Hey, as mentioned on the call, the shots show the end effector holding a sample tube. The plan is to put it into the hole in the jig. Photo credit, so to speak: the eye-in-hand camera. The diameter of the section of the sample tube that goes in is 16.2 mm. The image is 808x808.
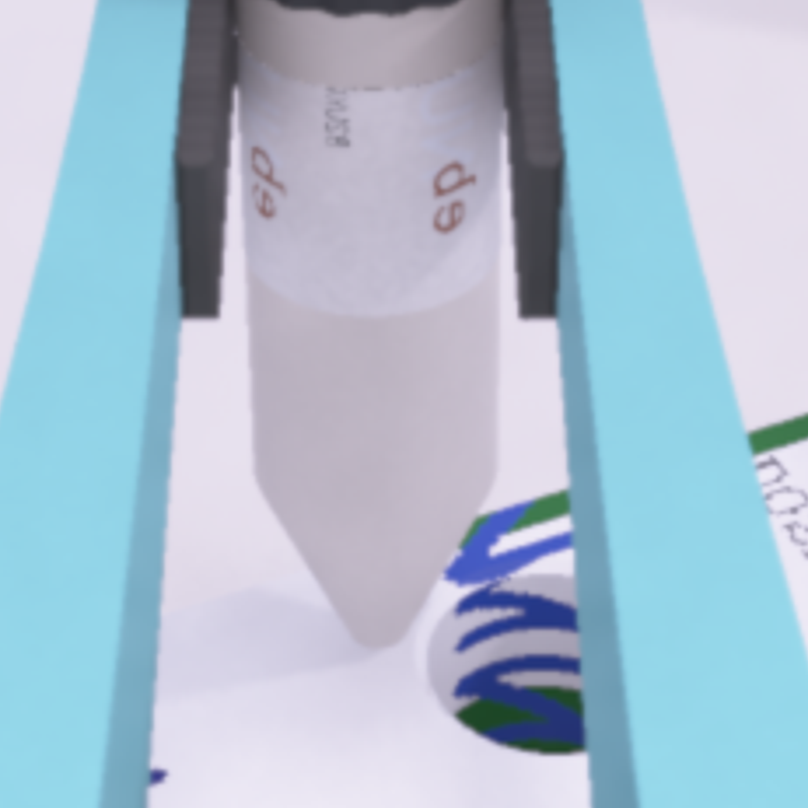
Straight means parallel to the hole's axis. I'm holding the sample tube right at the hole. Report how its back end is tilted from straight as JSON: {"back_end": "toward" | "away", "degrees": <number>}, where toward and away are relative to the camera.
{"back_end": "away", "degrees": 2}

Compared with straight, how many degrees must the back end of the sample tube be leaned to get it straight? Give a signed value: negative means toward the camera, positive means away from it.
-2°

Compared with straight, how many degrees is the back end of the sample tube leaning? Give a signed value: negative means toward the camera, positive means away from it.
+2°

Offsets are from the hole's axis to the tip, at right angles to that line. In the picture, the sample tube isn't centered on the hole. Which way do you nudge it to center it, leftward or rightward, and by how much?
Rightward, 12 mm

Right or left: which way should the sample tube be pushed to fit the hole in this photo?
It should be pushed to the right.

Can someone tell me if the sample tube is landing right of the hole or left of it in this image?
It's landing left of it.
